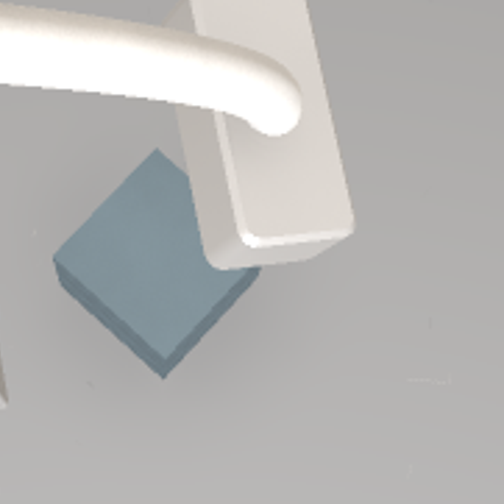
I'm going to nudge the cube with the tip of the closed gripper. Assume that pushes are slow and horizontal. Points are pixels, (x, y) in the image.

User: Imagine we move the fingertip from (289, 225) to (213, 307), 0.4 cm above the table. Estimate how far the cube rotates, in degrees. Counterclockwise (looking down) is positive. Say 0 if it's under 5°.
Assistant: -39
